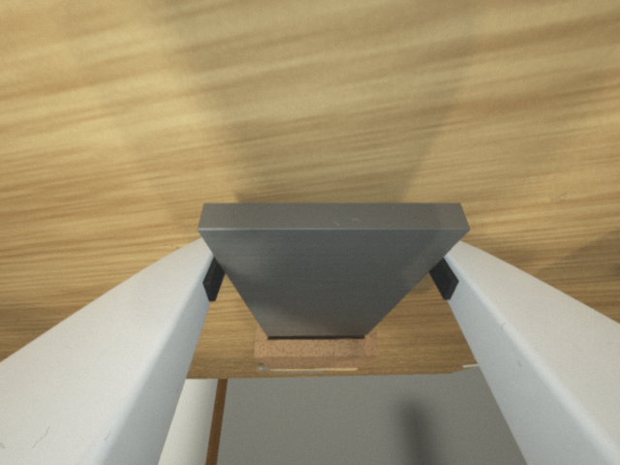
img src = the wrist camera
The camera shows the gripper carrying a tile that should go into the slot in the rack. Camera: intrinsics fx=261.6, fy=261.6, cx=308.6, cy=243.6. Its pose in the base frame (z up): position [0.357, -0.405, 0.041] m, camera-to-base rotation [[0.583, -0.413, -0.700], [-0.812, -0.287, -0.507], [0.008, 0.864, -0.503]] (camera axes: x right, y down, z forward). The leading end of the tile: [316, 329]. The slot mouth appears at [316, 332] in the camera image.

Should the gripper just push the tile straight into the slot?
Yes. It's lined up and straight, so push it straight in.
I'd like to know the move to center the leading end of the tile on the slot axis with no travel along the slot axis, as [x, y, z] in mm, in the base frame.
[0.0, 0.0, 0.0]
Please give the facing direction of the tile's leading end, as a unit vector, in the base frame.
[-0.82, -0.58, 0.00]
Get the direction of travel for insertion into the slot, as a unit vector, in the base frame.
[-0.82, -0.58, 0.00]
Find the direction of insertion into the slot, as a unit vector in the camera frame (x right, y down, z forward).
[-0.01, 0.50, 0.86]
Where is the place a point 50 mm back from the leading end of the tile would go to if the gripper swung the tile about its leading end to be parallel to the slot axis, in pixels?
[321, 294]
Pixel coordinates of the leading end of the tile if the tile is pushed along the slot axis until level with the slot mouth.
[316, 332]
